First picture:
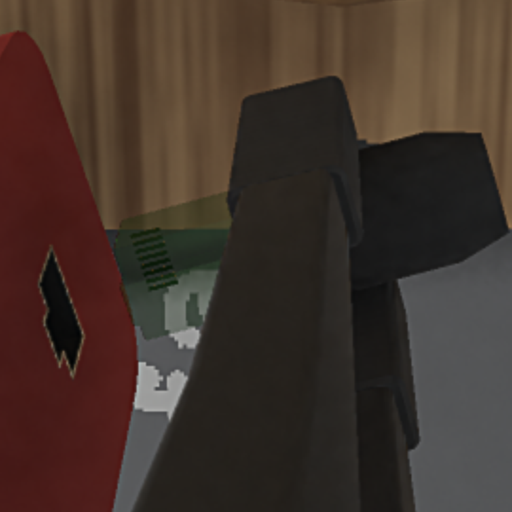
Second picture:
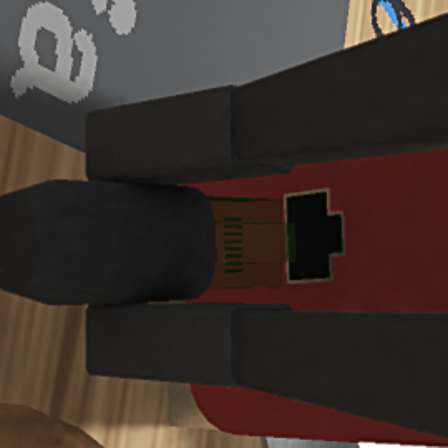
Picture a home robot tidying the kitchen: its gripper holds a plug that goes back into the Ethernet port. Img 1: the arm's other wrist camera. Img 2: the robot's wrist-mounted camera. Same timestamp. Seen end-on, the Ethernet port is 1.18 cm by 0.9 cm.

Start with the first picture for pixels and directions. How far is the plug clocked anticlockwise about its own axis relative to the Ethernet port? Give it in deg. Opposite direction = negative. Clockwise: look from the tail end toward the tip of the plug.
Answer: -3
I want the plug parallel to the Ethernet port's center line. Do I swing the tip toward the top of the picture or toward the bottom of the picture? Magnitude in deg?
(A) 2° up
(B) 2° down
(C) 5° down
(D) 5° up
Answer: A
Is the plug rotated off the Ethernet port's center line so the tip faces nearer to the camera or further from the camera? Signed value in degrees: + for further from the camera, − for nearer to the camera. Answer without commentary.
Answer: 0
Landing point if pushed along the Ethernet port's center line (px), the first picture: [60, 296]
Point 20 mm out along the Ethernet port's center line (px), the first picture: [233, 270]
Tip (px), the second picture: [263, 244]
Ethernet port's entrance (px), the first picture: [61, 311]
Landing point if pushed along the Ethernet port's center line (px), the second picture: [302, 245]
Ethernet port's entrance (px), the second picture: [307, 236]
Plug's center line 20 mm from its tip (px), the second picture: [156, 243]
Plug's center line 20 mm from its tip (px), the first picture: [302, 233]
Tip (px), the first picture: [131, 279]
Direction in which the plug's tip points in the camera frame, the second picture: [0.78, -0.02, 0.62]
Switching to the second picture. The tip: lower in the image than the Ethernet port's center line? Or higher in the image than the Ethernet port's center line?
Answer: Lower
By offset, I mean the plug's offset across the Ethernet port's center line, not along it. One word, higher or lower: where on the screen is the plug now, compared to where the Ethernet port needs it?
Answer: lower
